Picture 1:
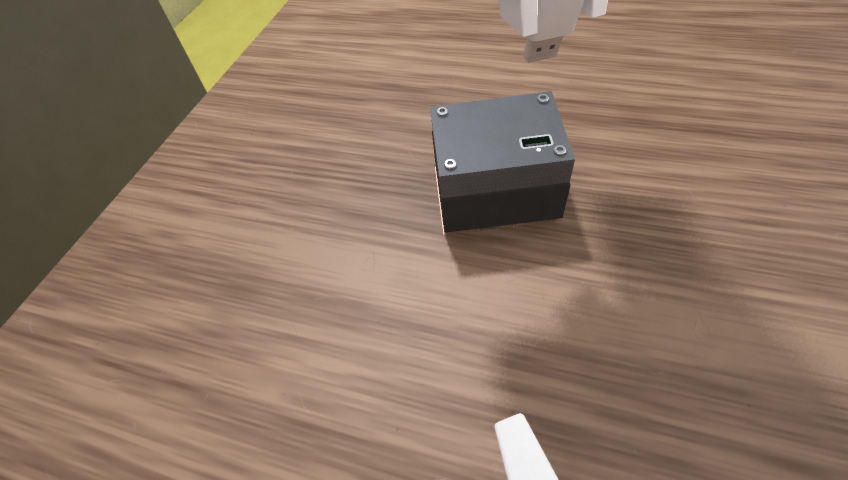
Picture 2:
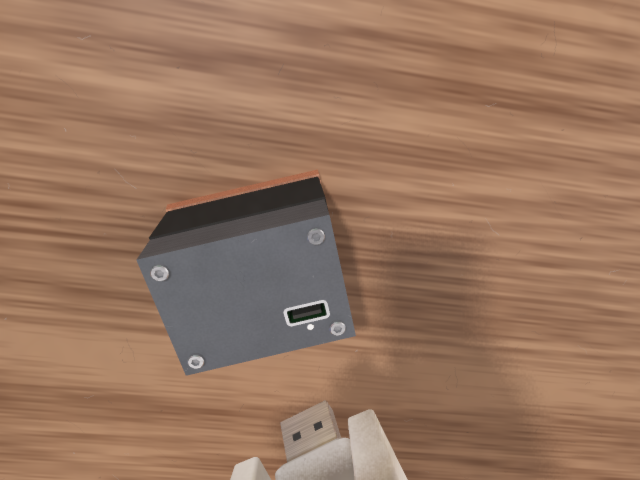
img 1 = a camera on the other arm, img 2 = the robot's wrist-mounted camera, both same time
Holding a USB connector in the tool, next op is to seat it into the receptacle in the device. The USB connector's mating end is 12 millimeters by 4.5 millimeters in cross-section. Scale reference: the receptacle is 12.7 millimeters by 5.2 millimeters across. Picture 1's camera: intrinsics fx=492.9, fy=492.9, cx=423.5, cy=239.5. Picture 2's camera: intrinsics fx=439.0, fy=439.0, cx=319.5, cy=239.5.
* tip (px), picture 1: (539, 56)
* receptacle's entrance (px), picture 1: (536, 141)
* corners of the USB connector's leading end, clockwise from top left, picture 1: (522, 55), (551, 48), (556, 57), (527, 63)
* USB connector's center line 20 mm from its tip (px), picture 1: (553, 10)
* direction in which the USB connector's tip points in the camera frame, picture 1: [-0.02, 0.45, 0.89]
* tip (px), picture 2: (306, 415)
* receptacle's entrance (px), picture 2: (306, 313)
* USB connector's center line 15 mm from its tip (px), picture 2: (320, 475)
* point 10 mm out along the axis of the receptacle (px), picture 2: (308, 330)
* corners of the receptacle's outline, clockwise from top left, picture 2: (286, 311), (323, 302), (327, 315), (290, 324)
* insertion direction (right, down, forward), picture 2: [-0.09, -0.39, 0.92]
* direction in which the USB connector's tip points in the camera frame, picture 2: [-0.22, -0.47, 0.85]
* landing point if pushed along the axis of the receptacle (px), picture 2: (297, 312)
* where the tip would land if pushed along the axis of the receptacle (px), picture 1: (529, 140)

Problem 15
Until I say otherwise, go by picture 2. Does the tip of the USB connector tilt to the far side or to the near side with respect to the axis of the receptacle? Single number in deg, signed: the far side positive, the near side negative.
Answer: -7

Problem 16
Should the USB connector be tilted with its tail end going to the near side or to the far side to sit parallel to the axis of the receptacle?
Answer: near side

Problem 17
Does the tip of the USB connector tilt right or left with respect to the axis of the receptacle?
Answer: left

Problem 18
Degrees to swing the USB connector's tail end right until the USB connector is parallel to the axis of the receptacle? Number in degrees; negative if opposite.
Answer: -7

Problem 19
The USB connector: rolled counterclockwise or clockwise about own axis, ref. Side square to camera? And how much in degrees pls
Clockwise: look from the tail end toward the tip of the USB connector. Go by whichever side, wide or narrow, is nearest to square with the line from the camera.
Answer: counterclockwise, 15°

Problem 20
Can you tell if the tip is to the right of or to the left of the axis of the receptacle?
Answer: left

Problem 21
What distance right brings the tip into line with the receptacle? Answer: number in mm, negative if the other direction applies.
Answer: 2.9

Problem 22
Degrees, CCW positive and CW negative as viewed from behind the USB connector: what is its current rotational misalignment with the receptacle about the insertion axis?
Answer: 12°

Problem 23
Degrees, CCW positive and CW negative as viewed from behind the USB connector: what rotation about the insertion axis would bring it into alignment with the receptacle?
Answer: -12°
